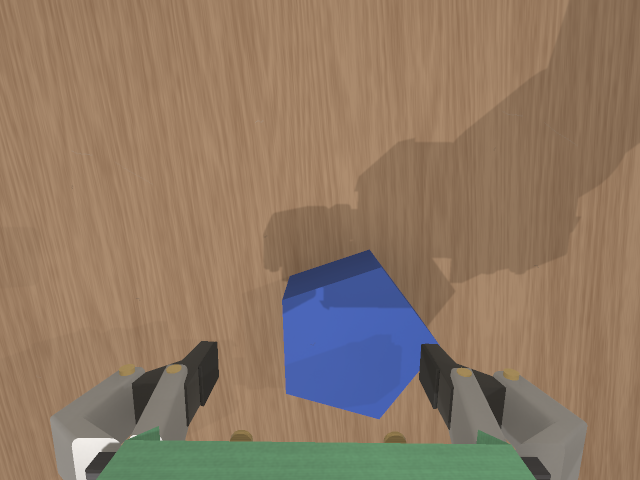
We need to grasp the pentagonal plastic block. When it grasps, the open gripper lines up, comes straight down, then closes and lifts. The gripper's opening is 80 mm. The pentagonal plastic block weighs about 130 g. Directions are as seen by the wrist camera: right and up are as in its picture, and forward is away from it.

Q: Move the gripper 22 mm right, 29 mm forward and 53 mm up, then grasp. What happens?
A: The fingers miss it, and close on air.

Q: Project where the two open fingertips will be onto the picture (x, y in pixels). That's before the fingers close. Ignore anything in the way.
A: (282, 227) and (448, 229)
